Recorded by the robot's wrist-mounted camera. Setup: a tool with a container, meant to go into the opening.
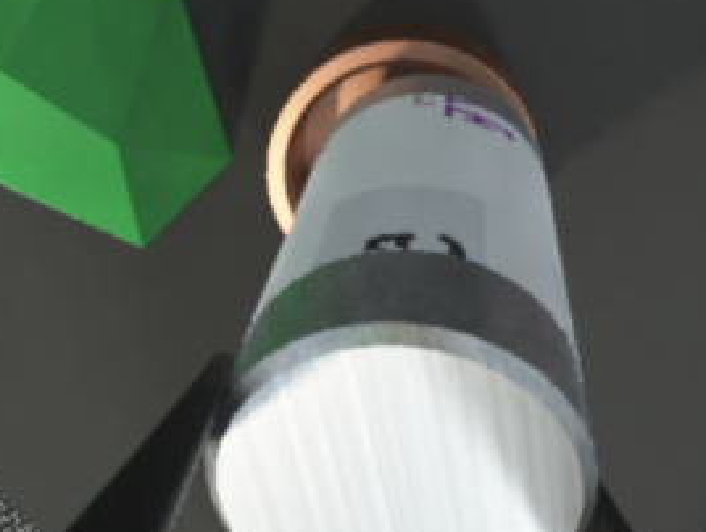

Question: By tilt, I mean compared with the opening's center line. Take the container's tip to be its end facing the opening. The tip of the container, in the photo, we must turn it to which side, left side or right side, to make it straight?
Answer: left
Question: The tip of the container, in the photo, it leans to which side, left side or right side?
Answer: right
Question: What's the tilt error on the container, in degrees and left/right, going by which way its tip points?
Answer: 2° right
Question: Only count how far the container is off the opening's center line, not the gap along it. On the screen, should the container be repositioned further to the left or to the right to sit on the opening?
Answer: It should be repositioned further to the left.
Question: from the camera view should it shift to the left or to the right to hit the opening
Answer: to the left
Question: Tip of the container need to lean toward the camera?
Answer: No
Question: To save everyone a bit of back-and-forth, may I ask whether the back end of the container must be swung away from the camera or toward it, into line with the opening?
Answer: Toward
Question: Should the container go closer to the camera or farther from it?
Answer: Farther
